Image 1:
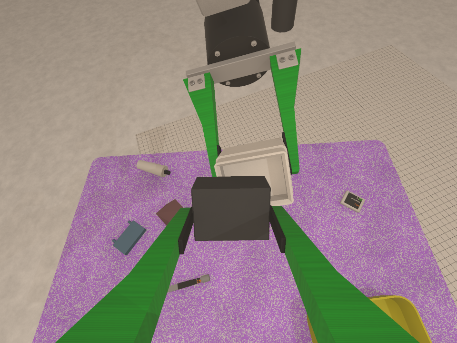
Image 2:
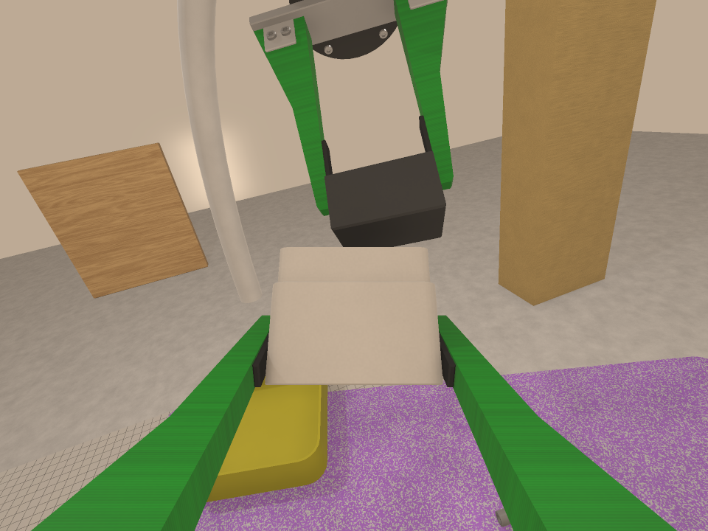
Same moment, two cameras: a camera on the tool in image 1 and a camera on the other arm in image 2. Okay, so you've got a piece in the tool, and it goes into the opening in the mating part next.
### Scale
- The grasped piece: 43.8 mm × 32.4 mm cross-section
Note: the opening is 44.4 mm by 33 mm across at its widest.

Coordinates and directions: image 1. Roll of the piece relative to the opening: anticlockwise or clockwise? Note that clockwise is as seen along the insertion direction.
Clockwise
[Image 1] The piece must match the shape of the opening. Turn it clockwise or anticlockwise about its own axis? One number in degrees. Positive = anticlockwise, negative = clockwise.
11
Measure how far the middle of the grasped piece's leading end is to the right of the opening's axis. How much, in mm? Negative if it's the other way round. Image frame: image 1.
-14
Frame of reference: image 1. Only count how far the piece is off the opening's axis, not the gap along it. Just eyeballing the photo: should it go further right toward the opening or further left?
It should go further right.
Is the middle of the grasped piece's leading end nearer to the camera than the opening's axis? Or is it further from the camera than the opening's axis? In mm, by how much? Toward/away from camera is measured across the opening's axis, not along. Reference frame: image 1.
8 mm further
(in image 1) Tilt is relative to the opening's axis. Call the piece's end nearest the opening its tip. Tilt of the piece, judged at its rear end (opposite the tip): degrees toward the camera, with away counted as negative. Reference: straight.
4°
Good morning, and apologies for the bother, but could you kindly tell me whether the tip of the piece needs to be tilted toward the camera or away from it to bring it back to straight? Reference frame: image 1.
Toward
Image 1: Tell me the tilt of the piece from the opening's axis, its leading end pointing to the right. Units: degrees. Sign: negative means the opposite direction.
-7
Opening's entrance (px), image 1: (253, 183)
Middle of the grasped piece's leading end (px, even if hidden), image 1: (231, 199)
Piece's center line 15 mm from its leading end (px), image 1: (231, 208)
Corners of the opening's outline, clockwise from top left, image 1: (219, 167), (281, 156), (288, 200), (229, 208)
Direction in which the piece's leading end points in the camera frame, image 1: [0.00, -0.27, 0.96]
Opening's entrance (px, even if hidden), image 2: (353, 266)
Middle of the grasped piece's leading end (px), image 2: (391, 234)
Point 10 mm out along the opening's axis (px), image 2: (353, 243)
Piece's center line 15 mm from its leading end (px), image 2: (385, 202)
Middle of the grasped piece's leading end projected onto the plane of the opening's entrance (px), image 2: (392, 268)
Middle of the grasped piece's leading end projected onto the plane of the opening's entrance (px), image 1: (233, 190)
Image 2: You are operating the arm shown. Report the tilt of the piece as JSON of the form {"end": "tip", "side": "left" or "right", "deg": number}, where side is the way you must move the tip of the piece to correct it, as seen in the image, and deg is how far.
{"end": "tip", "side": "left", "deg": 8}
